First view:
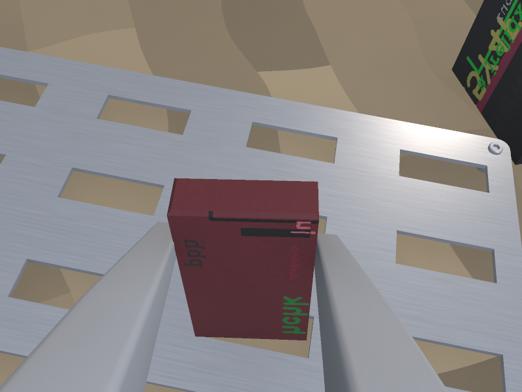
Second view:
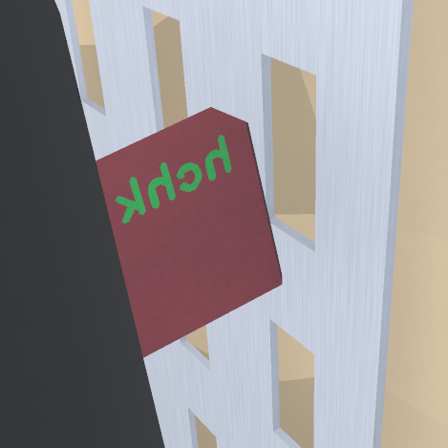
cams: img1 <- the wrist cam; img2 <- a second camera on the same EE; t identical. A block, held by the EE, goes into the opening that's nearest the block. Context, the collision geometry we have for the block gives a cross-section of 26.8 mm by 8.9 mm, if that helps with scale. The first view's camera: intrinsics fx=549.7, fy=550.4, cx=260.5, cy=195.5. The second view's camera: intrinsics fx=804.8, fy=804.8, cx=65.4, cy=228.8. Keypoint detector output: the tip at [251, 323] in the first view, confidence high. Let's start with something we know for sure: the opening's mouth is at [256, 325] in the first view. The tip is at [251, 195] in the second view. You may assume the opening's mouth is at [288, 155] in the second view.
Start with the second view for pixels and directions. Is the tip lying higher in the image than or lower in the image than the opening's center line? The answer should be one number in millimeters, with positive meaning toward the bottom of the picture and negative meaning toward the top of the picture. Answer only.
3.2

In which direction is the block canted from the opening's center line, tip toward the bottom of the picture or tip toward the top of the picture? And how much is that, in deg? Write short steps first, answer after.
Tip at [251, 195]
20 mm back along its center line: [131, 255]
If it were straight, that would be at [133, 247]
The difference has a component of 6.5 px toward the bottom of the picture
At about 7.22 px/mm, that's 6.5 / 7.22 = 0.9 mm
Its tail end leans asin(0.9 / 20) = 3° that way, so its tip points toward the top of the picture
=> Up, 3°

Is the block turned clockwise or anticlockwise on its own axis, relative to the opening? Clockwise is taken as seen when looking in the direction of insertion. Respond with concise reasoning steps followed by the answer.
Across its tip, its midline runs from [233, 116] to [267, 266]
Matched to the opening, that would run from [239, 119] to [261, 261]
So it's rolled about 7° anticlockwise
=> Anticlockwise

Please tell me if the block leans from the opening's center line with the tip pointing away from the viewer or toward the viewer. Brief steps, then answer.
If it were straight, the block would be seen about 60° from end-on
It's seen about 66° from end-on
Its tail end leans 66 - 60 = 6° away from the viewer, so its tip points toward the viewer
=> Toward

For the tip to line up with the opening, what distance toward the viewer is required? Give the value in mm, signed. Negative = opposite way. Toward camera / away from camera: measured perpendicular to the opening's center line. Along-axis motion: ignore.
-2.2

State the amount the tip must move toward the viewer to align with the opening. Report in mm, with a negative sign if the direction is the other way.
-2.2

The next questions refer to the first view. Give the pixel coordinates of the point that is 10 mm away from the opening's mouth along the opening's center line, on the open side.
[259, 310]

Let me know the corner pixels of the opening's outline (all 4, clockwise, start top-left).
[207, 295], [314, 316], [308, 358], [196, 335]

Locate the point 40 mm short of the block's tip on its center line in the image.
[245, 223]

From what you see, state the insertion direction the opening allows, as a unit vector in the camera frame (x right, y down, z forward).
[-0.08, 0.58, 0.81]

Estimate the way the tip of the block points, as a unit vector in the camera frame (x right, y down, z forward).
[0.02, 0.65, 0.76]

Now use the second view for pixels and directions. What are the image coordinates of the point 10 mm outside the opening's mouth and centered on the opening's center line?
[235, 178]

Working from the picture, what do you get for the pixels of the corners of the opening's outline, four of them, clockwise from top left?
[261, 53], [316, 75], [315, 252], [266, 220]

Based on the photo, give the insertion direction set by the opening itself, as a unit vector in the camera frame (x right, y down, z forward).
[0.88, -0.37, 0.30]

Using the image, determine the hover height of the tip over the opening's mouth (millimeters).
10.0 mm

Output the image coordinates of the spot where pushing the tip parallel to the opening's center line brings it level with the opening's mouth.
[305, 171]

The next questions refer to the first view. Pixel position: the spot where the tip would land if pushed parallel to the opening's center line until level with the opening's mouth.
[249, 338]

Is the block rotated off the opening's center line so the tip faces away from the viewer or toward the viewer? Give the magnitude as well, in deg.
Toward, 4°

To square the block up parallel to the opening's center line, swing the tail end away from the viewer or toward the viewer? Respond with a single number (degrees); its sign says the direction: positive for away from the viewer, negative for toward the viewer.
-4
